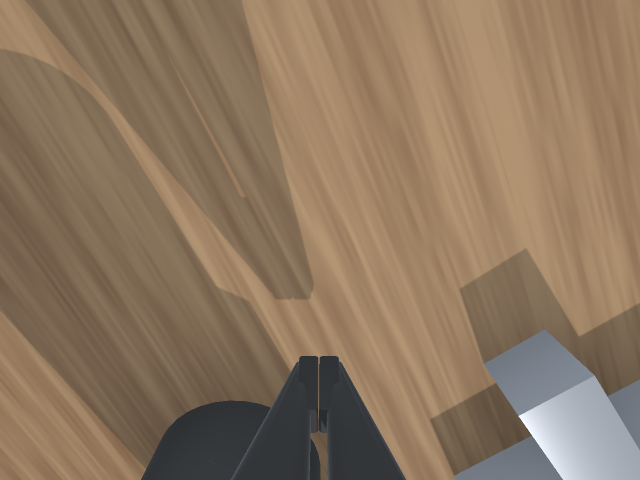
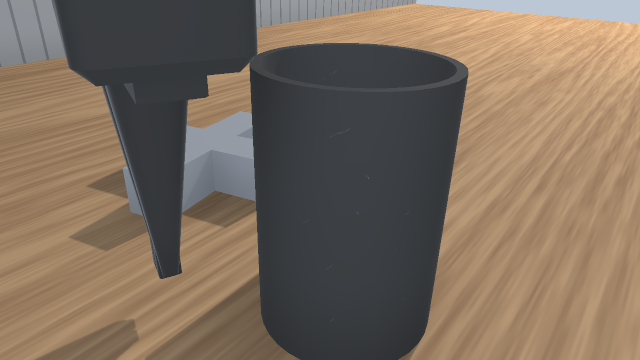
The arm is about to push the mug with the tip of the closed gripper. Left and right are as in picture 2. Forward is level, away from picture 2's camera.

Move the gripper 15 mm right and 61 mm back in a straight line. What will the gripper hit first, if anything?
Nothing
